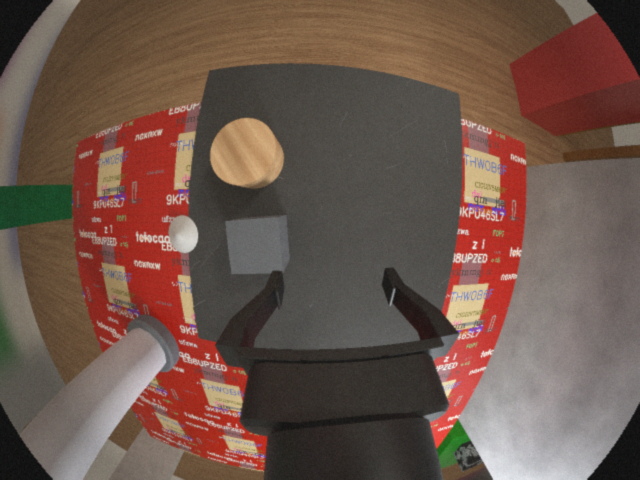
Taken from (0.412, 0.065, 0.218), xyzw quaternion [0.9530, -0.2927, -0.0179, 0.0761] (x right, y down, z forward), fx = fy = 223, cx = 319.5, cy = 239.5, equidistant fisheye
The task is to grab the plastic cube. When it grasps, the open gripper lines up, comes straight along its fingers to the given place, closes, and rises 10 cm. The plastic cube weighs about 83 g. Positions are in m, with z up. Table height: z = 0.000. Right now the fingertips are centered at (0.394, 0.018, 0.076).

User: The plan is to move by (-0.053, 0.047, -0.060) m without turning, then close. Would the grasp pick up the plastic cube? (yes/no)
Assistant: yes

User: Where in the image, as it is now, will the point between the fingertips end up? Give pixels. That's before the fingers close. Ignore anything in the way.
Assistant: (254, 247)

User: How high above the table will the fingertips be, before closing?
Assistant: 0.016 m

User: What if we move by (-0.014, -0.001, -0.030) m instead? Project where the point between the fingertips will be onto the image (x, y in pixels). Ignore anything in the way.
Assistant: (317, 276)

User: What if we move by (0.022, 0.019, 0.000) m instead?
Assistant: (345, 237)

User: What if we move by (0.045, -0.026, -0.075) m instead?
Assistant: (379, 250)

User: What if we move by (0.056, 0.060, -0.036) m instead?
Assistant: (346, 165)
